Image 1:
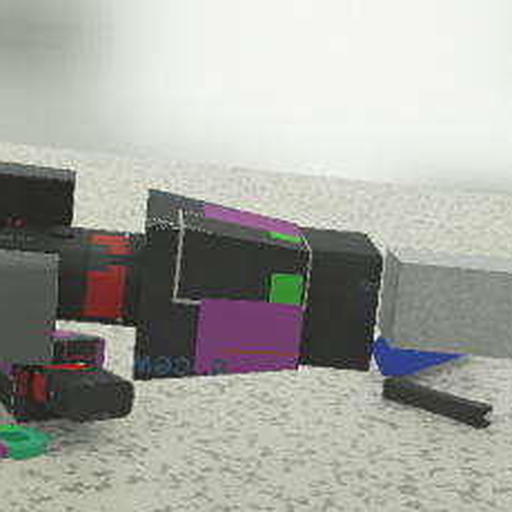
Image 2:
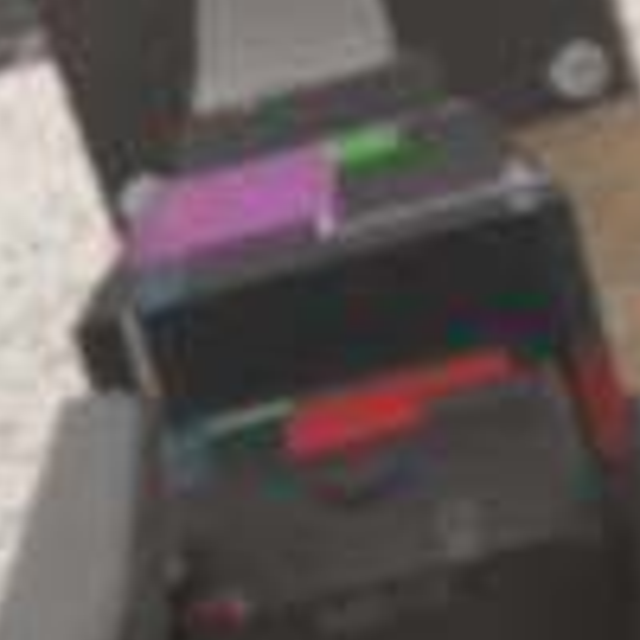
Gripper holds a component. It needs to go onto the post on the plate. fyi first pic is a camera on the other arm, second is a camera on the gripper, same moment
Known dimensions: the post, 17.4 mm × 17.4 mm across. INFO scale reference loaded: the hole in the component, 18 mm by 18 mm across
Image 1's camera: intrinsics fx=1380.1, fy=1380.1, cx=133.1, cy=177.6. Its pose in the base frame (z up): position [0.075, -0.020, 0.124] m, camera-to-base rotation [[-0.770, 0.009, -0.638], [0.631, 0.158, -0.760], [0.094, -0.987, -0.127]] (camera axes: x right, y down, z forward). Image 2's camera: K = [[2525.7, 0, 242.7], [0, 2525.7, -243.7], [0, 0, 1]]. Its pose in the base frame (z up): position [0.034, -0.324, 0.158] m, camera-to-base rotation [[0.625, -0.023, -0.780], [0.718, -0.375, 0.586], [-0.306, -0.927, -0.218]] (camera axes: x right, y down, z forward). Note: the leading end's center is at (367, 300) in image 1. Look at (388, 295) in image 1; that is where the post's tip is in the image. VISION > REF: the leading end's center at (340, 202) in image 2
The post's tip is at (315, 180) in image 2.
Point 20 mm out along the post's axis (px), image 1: (290, 286)
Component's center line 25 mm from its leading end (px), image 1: (244, 288)
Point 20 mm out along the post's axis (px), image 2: (324, 272)
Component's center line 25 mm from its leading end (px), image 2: (357, 325)
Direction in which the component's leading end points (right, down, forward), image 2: [-0.02, -0.22, 0.97]
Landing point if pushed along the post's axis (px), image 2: (337, 183)
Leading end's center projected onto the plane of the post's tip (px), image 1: (389, 302)
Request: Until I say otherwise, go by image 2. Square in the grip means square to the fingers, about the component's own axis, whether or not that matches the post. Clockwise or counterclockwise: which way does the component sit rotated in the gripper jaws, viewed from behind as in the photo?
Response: Counterclockwise
